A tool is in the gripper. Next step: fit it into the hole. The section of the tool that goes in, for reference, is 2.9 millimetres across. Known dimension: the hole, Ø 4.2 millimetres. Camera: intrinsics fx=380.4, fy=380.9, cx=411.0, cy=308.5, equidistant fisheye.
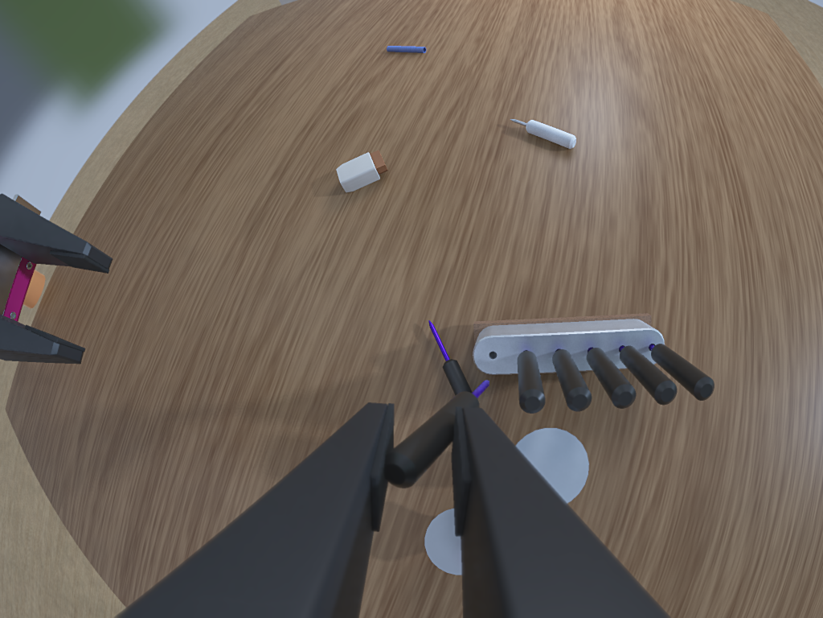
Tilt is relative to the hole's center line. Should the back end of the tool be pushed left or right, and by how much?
Right, 11.6°
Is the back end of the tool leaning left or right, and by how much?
Left, 11.6°
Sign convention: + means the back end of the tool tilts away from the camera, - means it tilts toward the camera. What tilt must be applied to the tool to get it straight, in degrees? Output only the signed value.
+2.6
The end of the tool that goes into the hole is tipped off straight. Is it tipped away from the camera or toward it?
away
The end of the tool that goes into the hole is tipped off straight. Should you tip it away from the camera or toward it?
toward
